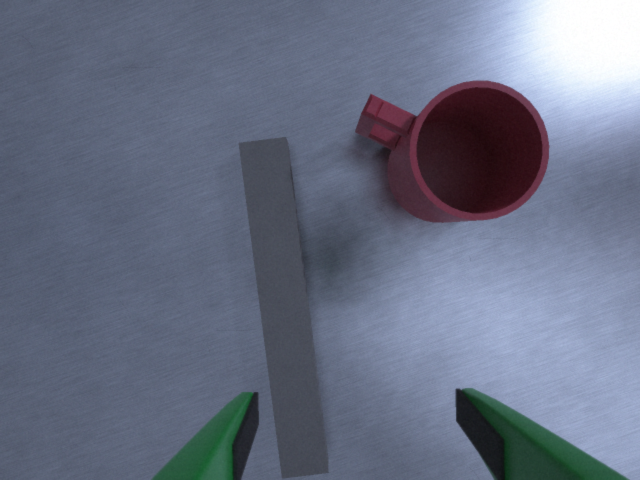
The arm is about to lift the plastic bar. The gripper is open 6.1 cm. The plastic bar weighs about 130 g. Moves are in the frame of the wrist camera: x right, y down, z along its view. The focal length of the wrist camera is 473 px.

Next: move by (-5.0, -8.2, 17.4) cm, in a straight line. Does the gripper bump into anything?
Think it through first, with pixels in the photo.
Path of the gripper's tip: (357, 406) to (262, 195)
Height above the table: 18.0 cm to 0.5 cm
Nothing is in the way.
Answer: No
